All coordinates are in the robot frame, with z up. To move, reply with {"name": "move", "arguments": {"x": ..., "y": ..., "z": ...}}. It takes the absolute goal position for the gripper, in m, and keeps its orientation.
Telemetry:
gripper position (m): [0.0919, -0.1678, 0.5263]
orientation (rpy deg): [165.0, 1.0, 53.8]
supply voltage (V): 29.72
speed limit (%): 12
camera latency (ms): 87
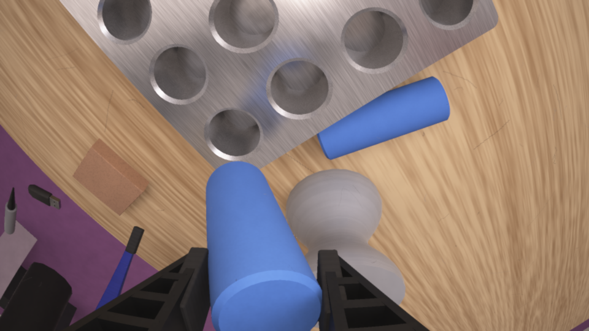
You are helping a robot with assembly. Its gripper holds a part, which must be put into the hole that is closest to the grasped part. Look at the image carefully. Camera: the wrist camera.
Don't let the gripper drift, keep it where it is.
{"name": "move", "arguments": {"x": 0.0919, "y": -0.1678, "z": 0.5263}}
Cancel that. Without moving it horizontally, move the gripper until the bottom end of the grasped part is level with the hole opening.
{"name": "move", "arguments": {"x": 0.0919, "y": -0.1678, "z": 0.4911}}
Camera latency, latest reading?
87 ms
